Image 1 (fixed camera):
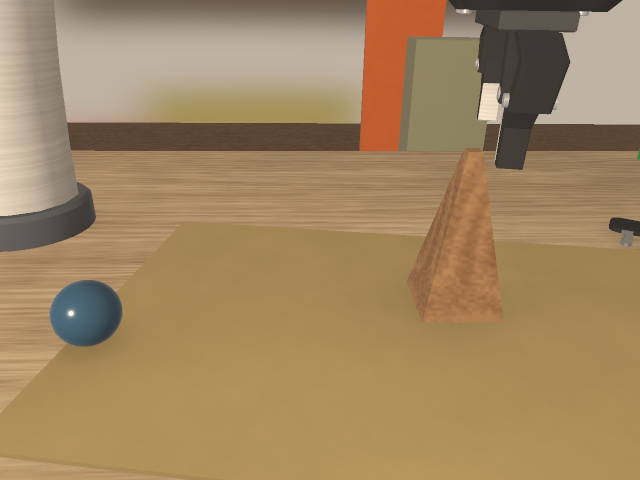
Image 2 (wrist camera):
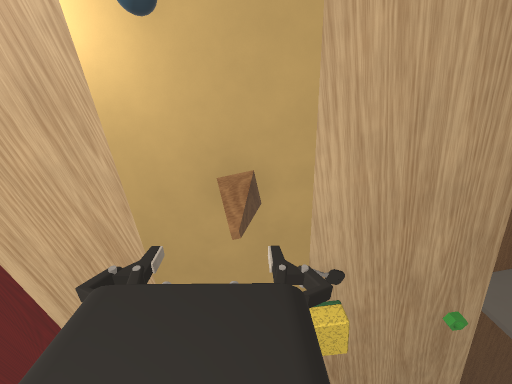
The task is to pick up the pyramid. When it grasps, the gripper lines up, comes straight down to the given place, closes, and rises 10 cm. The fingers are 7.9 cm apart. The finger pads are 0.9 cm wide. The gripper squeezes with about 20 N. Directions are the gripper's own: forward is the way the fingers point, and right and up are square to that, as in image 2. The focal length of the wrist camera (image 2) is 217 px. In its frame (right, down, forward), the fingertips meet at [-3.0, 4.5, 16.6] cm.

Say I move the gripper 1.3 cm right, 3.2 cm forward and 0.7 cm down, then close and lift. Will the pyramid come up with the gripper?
No.

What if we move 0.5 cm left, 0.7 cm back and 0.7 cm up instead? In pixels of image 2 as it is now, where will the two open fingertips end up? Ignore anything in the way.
[152, 249] and [262, 249]

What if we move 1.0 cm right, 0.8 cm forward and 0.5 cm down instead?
[181, 249] and [279, 248]
